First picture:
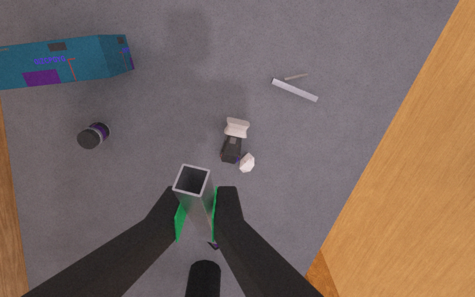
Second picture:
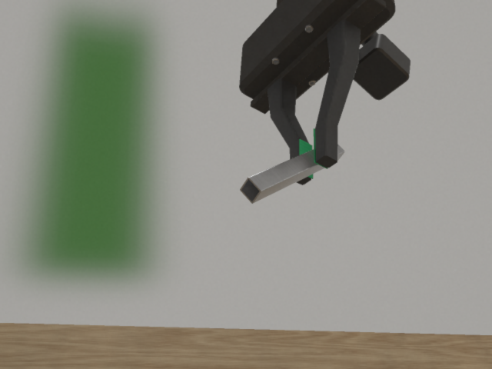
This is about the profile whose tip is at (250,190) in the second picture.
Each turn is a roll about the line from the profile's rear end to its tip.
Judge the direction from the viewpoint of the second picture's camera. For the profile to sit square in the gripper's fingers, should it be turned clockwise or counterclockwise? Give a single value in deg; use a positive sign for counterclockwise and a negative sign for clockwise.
-15
